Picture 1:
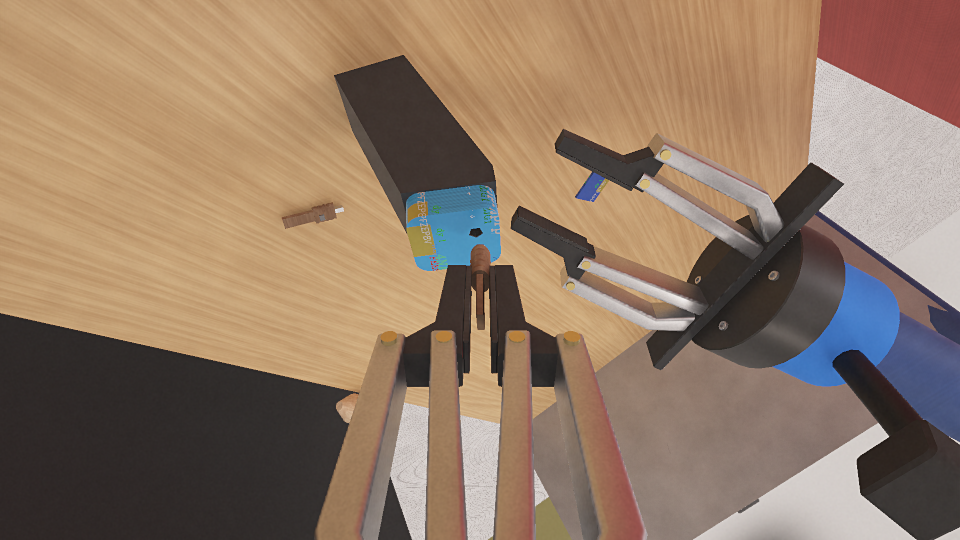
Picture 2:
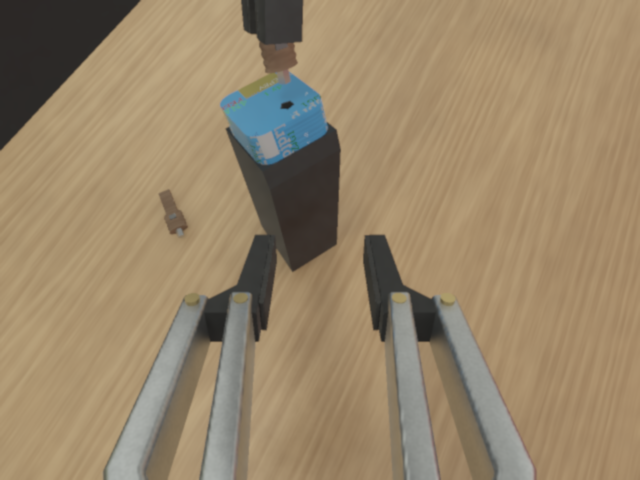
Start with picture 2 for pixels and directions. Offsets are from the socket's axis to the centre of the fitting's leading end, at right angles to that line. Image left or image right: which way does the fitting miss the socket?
Image right
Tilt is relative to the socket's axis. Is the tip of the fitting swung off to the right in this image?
No.
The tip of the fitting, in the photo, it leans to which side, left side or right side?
left
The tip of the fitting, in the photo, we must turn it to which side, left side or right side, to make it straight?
right
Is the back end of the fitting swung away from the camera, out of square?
Yes
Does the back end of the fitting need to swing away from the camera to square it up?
No
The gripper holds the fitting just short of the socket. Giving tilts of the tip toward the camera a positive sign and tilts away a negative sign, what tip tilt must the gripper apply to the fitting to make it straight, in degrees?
-8°
